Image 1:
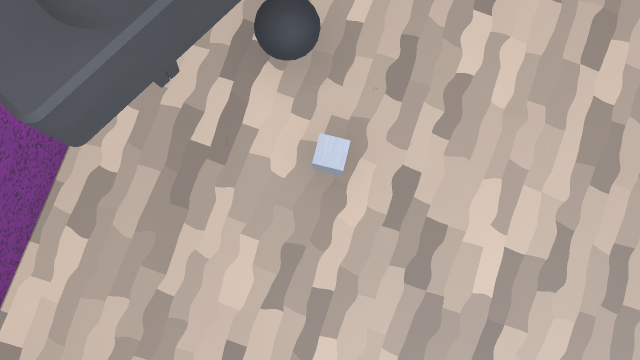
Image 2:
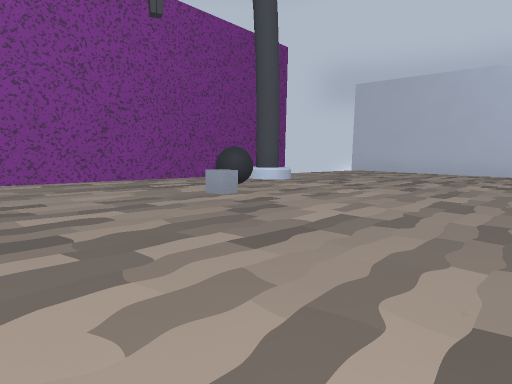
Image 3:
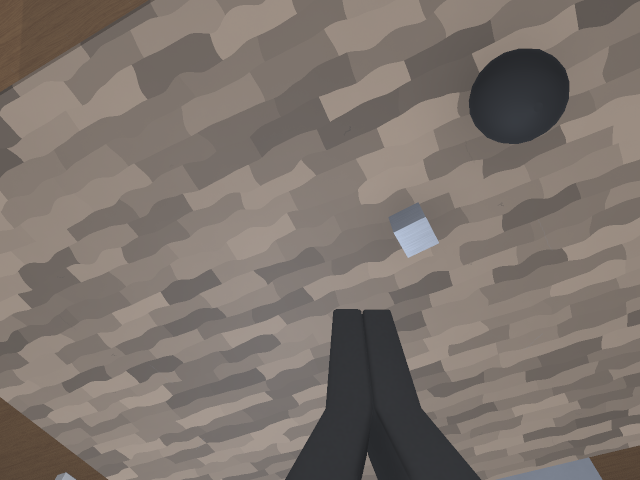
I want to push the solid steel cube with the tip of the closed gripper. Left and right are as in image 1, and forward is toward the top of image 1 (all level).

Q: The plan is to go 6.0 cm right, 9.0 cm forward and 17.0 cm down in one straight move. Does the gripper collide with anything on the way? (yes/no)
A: yes
